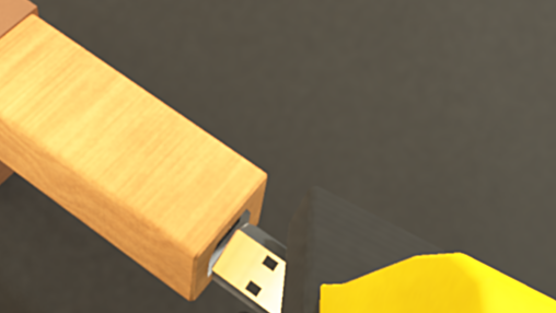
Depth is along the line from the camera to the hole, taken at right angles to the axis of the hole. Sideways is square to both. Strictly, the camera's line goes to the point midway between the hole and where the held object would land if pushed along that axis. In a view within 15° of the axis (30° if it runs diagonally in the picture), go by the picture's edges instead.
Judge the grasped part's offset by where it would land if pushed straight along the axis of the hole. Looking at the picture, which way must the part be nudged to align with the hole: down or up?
Up
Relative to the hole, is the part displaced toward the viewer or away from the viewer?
Toward the viewer
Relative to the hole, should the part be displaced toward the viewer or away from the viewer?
Away from the viewer
